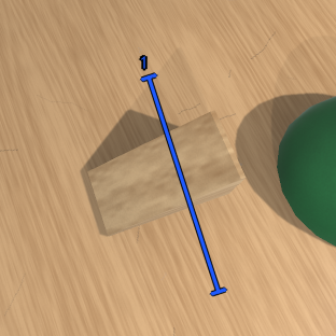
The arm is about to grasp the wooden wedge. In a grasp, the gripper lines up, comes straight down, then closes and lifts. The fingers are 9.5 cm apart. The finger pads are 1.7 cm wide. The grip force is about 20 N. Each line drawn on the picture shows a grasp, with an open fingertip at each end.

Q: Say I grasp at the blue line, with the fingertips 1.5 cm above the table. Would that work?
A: Yes
